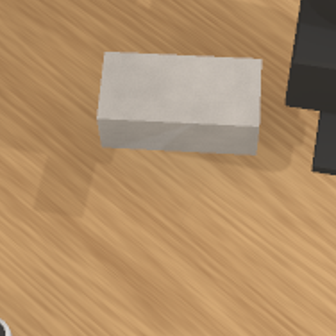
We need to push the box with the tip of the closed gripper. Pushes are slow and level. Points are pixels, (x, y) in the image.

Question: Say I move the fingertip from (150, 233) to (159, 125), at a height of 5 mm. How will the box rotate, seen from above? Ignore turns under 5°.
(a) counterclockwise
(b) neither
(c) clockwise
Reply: c
